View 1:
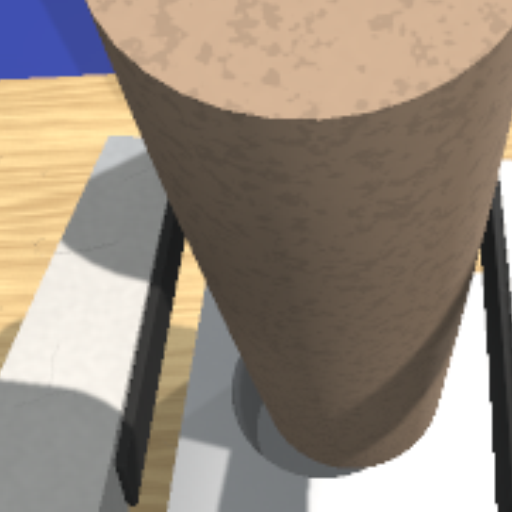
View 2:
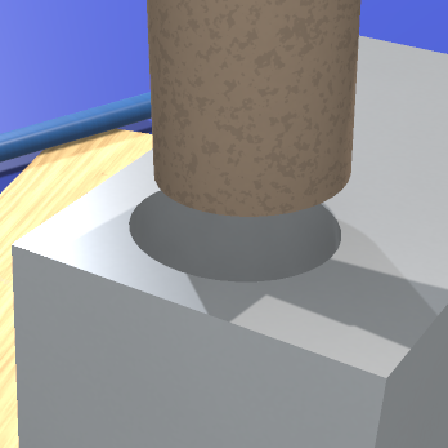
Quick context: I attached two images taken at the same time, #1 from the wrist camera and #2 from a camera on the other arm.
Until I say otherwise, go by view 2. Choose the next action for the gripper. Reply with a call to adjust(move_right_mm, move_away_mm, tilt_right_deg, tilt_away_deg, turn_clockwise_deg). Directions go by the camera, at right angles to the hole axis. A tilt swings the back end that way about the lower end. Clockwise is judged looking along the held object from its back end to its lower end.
adjust(-1.4, -3.6, 4, 1, 0)
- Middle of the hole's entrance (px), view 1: (323, 390)
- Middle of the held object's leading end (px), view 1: (352, 385)
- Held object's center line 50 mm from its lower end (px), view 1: (341, 264)
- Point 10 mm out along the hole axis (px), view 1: (322, 379)
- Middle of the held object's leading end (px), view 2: (251, 169)
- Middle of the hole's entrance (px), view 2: (234, 226)
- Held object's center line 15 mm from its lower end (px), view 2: (252, 48)
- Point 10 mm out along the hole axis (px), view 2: (240, 149)
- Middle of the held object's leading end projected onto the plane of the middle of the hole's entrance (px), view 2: (247, 213)
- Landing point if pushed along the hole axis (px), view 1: (352, 391)

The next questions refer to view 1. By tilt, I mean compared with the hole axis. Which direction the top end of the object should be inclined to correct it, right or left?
It should be inclined to the right.

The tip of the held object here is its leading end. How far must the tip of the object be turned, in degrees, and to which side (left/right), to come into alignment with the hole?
2 degrees, left
